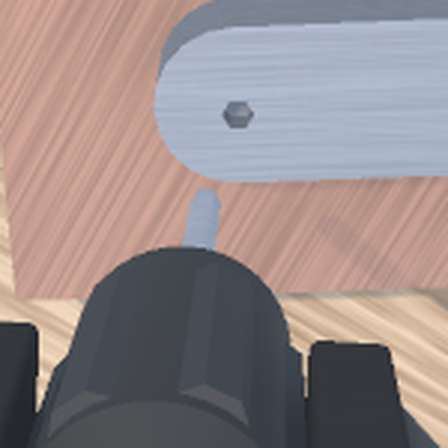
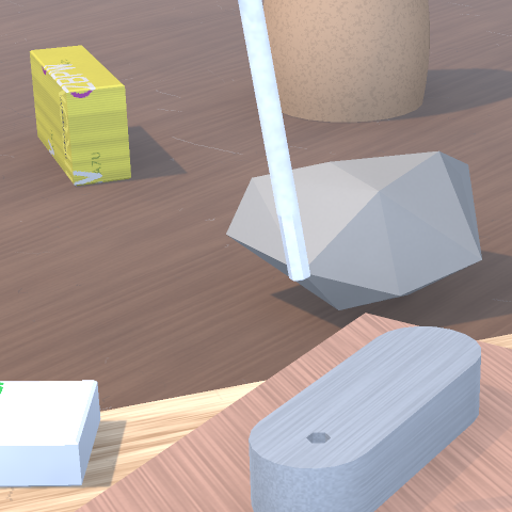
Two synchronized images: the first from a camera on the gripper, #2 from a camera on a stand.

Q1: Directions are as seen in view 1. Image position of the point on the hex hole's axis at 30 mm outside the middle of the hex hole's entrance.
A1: x=233, y=216

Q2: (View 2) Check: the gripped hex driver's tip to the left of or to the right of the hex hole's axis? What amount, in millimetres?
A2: 2.4 mm left

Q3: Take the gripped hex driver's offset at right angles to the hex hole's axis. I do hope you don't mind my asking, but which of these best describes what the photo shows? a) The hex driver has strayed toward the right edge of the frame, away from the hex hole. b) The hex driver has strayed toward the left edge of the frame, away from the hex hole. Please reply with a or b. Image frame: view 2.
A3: b

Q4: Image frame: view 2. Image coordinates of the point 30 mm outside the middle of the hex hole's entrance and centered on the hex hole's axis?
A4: x=316, y=259

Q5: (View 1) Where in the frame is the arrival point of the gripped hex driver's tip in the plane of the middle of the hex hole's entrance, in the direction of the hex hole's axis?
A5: x=212, y=108

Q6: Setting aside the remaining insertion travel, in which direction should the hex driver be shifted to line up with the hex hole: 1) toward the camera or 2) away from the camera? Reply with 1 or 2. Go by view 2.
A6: 2

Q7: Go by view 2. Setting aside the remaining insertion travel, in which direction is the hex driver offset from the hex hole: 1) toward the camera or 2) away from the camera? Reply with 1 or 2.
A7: 1

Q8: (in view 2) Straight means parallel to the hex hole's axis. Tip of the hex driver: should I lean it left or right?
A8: Left.

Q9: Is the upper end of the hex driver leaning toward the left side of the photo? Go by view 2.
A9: Yes

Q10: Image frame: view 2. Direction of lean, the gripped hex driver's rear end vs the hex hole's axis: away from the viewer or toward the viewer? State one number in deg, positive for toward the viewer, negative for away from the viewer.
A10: -6

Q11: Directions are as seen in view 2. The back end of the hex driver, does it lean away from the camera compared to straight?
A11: Yes

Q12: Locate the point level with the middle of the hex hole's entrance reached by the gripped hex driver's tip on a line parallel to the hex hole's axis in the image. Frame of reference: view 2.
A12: x=303, y=444

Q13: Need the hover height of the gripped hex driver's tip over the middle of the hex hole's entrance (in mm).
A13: 27.8

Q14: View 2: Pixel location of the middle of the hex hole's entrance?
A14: x=318, y=437

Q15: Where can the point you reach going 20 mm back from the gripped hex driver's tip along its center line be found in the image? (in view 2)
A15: x=276, y=145

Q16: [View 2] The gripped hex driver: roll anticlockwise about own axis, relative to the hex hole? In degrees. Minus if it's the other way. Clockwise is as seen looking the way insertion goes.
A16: -6

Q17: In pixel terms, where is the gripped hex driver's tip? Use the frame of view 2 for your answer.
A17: x=300, y=278

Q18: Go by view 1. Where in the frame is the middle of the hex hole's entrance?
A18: x=237, y=114

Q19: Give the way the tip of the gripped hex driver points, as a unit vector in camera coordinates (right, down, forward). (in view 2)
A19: [0.16, 0.94, 0.31]

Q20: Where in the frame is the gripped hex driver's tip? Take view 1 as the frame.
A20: x=205, y=201
